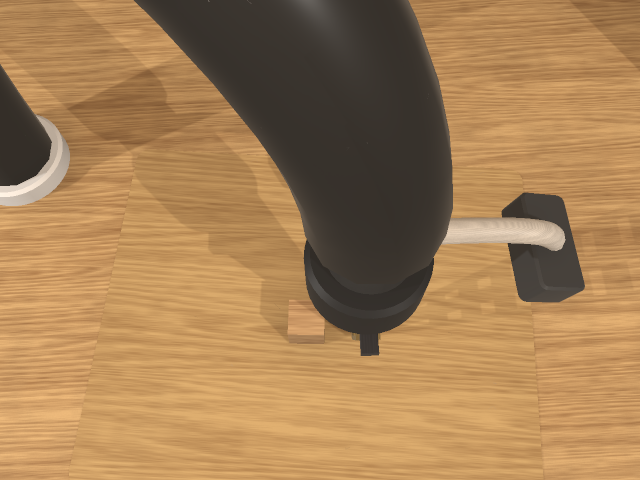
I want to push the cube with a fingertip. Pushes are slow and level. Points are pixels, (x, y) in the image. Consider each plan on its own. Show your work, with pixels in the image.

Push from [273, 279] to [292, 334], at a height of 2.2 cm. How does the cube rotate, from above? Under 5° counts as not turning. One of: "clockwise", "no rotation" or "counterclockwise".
Center of mass: [306, 322]
Looking along the push, its line passes 1.5 cm right of the center of mass.
Pushing on the right turns it counterclockwise.
Answer: counterclockwise

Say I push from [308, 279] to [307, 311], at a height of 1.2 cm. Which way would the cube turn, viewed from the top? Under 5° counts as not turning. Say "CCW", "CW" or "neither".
Center of mass: [306, 322]
The line of the push goes through the center of mass.
That leaves almost no lever to turn it.
Answer: neither

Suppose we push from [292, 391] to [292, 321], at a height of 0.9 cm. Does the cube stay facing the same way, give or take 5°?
Center of mass: [306, 322]
Looking along the push, its line passes 1.2 cm left of the center of mass.
Pushing on the left turns it clockwise.
Answer: No
